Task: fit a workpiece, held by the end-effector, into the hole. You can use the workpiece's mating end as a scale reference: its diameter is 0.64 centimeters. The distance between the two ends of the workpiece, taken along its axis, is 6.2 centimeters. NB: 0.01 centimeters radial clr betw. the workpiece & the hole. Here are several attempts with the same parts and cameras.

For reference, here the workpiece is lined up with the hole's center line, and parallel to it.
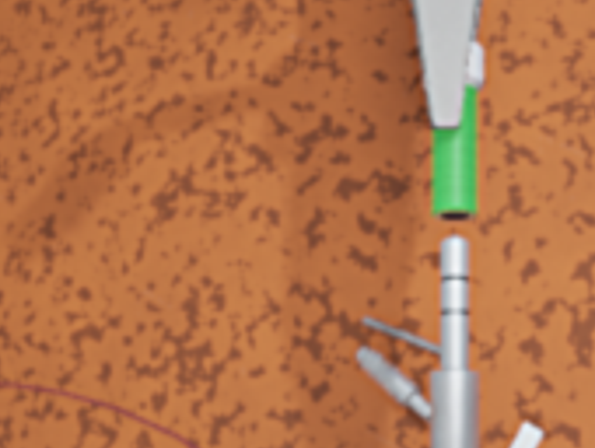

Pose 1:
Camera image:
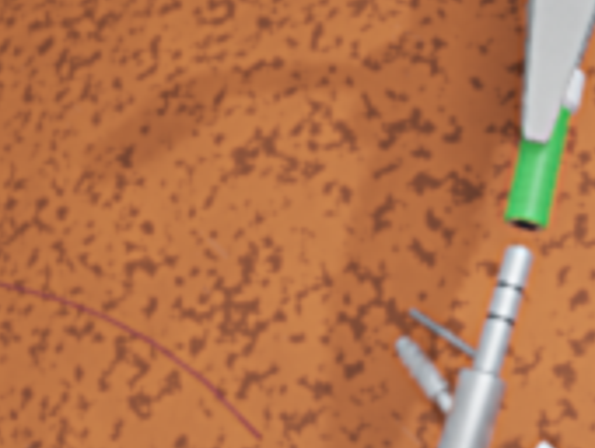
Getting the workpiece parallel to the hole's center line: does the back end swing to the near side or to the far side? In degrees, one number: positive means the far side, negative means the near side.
0
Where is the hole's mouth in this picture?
(525,225)
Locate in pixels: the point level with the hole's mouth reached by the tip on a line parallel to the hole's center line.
(528,212)

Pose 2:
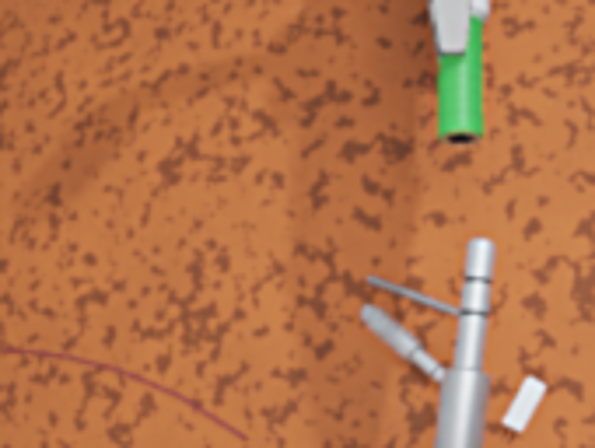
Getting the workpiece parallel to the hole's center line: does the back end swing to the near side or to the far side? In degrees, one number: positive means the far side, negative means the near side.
+1
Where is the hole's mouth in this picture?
(461,138)
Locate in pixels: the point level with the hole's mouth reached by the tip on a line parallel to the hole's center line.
(481,138)

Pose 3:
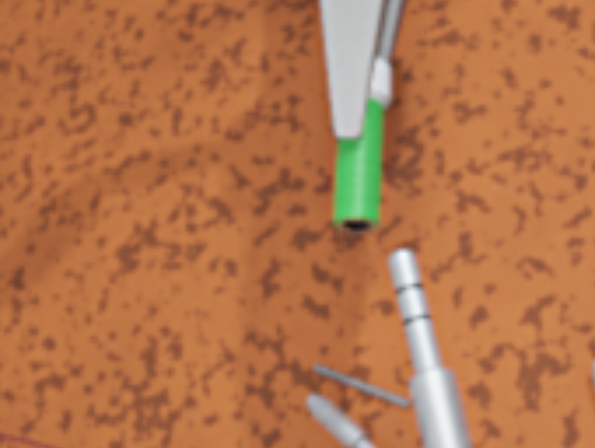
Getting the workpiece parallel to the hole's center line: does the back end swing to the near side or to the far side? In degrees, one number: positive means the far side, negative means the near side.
+2
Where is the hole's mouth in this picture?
(356,225)
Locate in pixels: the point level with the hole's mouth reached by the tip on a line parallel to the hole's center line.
(400,232)

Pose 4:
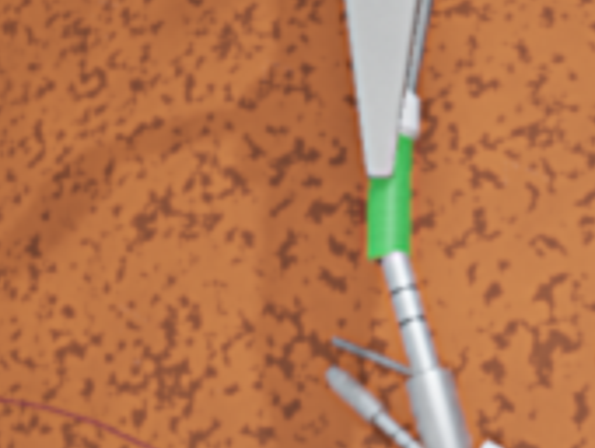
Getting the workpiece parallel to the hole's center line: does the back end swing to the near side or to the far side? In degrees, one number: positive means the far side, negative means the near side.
+8
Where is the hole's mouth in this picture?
(389,260)
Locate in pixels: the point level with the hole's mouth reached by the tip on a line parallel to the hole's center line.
(393,252)

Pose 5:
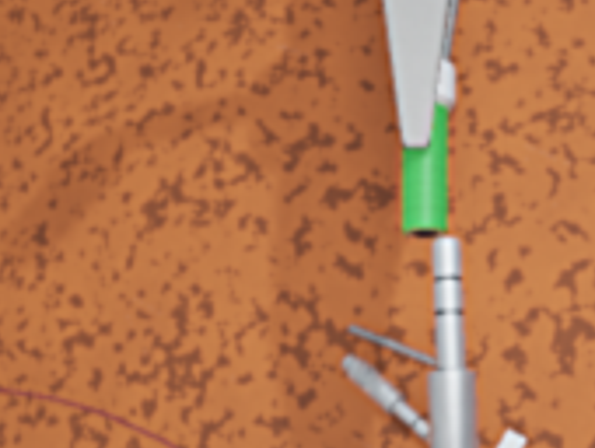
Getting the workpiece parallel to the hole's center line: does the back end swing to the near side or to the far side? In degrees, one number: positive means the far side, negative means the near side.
0
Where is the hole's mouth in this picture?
(424,233)
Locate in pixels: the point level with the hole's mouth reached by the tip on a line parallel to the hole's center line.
(446,227)

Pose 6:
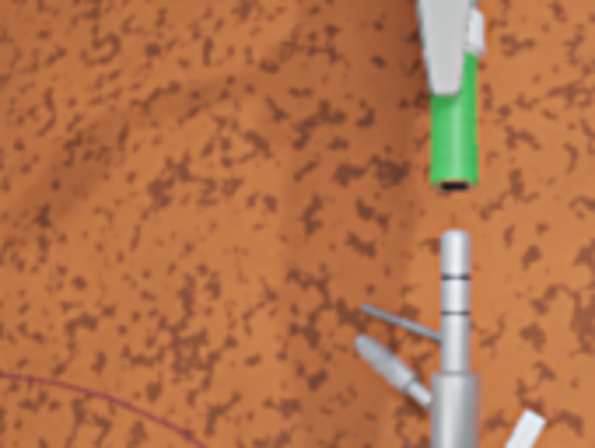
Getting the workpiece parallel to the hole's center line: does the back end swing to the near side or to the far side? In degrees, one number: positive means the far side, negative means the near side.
-13
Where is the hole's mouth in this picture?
(454,186)
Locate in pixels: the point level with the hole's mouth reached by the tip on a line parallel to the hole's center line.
(455,180)

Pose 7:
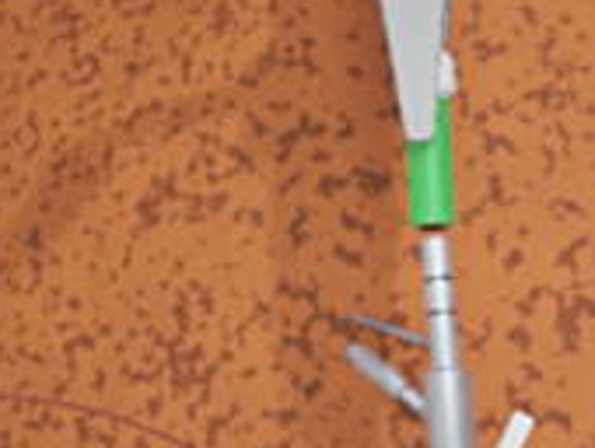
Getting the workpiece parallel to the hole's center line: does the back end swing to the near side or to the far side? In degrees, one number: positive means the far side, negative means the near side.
+1
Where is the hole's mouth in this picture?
(433,227)
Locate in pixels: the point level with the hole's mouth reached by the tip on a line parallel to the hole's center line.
(433,221)
